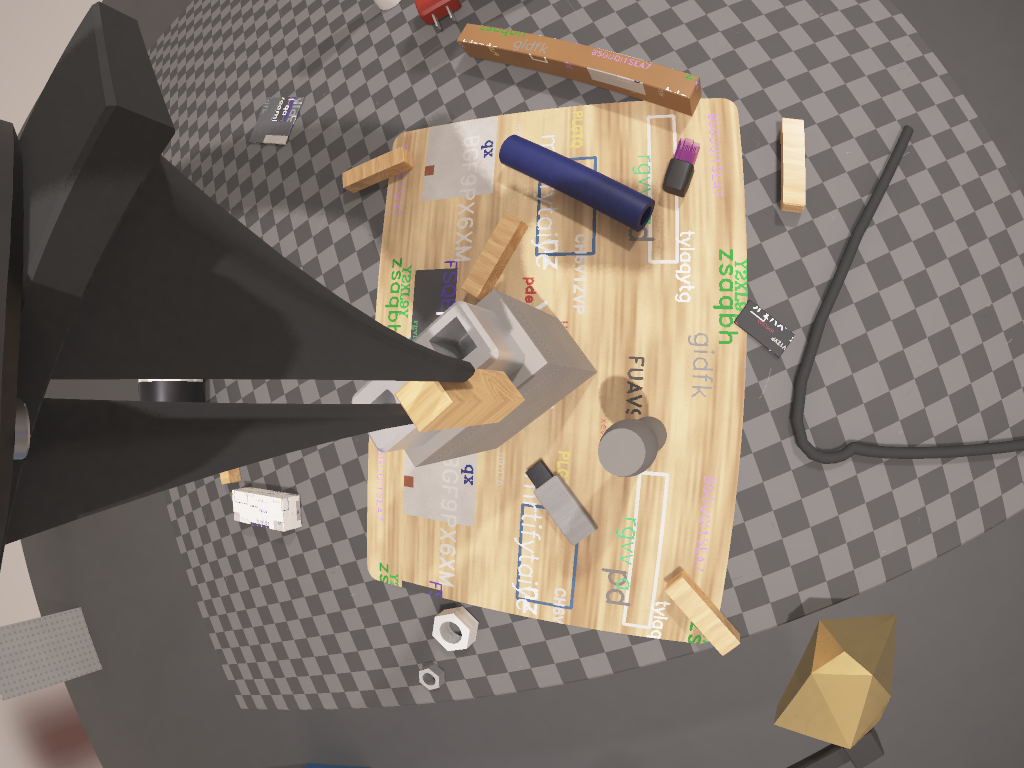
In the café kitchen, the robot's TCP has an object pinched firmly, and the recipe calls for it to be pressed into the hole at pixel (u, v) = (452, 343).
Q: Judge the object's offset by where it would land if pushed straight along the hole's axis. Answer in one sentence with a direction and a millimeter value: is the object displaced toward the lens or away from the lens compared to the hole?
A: It is displaced 22 mm toward the lens.
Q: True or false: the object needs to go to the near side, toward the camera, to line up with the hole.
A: False
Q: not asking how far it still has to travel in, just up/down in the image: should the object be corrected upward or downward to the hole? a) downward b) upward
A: b
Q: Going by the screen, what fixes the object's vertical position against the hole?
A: Bring it higher
